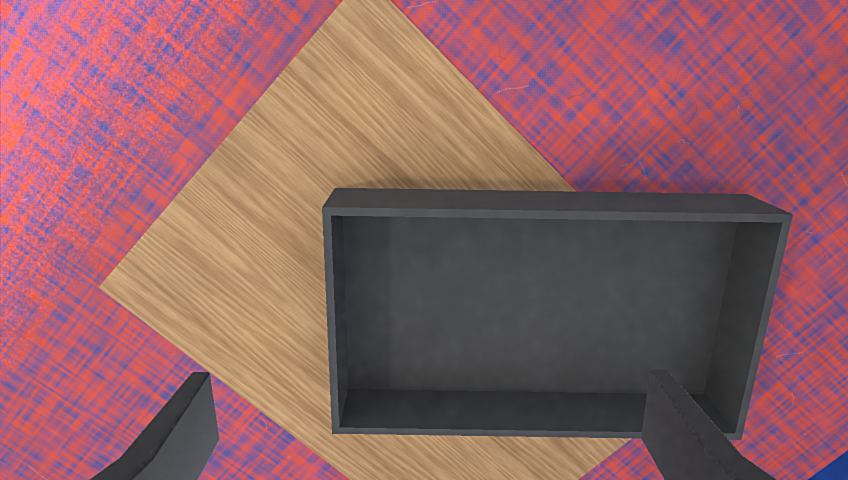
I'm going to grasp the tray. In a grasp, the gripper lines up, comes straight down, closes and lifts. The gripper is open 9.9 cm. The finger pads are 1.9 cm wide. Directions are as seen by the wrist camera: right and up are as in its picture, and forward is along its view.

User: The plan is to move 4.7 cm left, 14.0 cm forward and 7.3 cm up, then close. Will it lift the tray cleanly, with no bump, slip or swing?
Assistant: No
